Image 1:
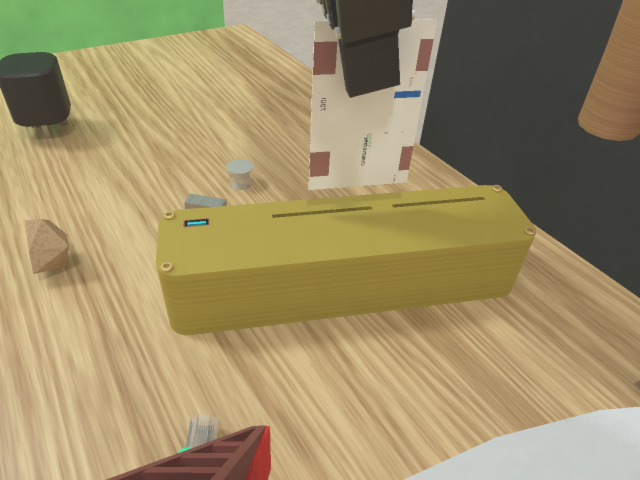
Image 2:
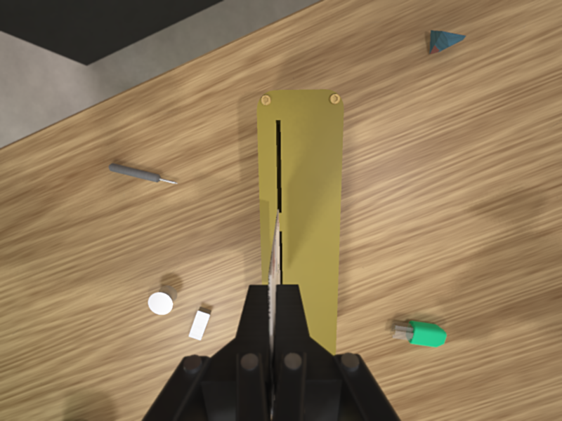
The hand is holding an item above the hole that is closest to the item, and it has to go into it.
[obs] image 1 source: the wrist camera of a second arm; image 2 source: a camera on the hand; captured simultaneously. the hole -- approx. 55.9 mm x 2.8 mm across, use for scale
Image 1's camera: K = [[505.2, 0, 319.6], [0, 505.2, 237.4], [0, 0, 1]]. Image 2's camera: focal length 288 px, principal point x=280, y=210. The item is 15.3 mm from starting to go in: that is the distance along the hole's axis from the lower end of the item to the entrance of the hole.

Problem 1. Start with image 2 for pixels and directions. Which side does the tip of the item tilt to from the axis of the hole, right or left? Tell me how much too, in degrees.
0 deg
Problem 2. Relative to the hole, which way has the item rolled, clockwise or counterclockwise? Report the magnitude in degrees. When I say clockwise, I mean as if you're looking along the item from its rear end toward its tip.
0 deg
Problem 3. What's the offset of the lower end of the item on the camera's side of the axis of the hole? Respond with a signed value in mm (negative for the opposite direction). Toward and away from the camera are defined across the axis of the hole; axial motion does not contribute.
18.5
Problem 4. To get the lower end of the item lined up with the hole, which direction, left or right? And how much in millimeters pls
Right, 1.7 mm
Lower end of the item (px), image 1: x=358, y=186
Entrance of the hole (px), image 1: x=323, y=211
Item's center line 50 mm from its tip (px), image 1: x=368, y=98
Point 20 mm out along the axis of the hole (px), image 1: x=324, y=181
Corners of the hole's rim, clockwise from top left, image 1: x=271, y=214, x=371, y=206, x=372, y=209, x=272, y=217
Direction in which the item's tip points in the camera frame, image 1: [-0.04, 0.75, 0.66]
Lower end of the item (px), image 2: x=278, y=253
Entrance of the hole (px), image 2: x=280, y=272
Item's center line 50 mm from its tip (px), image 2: x=275, y=297
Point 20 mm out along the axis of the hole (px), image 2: x=279, y=286
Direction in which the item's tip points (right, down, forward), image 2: [0.02, -0.22, 0.98]
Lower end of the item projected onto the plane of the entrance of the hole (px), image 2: x=279, y=245
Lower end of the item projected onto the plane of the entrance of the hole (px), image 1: x=355, y=208
